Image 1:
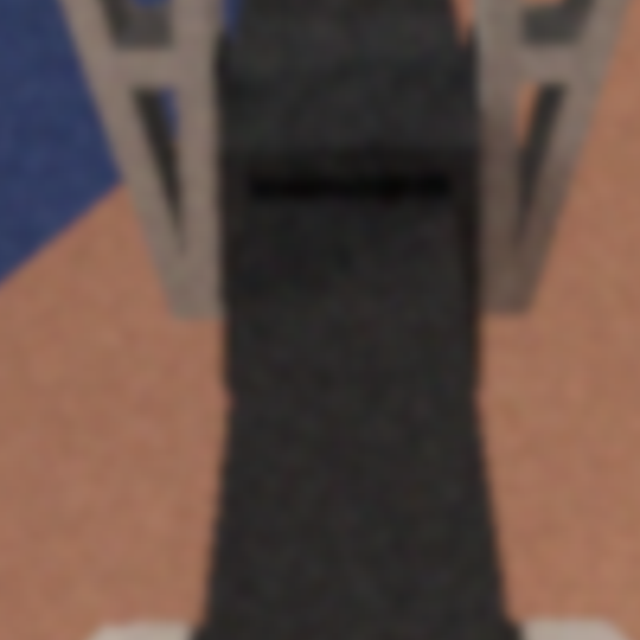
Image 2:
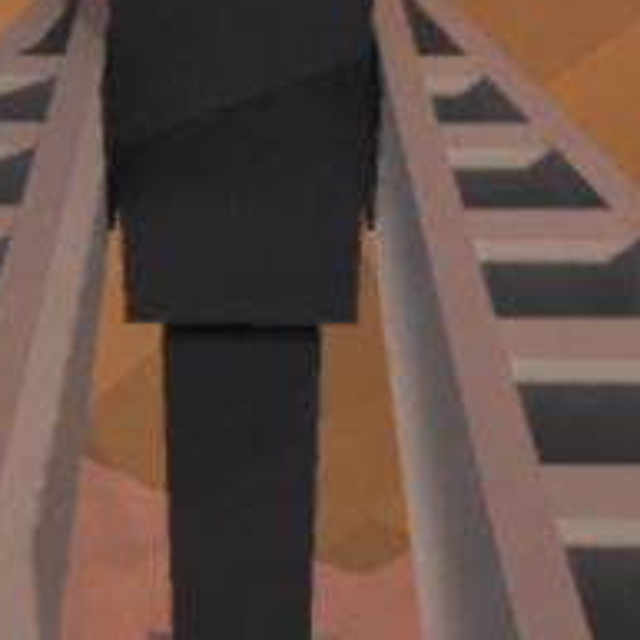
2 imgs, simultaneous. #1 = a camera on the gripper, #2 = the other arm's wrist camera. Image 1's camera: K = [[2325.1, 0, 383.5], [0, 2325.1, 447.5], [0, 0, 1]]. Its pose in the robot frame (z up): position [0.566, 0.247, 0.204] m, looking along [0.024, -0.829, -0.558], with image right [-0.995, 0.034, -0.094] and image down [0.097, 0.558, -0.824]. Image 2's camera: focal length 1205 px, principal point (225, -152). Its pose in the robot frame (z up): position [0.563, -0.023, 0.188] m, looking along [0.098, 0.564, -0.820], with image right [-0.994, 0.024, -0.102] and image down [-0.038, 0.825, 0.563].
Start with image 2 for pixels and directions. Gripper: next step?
It's lined up and straight, so push it straight in.
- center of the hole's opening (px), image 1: (350, 272)
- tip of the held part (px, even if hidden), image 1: (351, 293)
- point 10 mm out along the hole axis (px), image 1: (351, 314)
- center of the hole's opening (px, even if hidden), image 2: (241, 245)
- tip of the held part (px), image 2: (241, 277)
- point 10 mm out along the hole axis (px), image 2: (241, 318)
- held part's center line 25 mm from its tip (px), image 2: (241, 447)
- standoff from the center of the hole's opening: 4.6 mm
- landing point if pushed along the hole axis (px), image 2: (241, 243)
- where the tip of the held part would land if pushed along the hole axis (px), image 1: (351, 275)
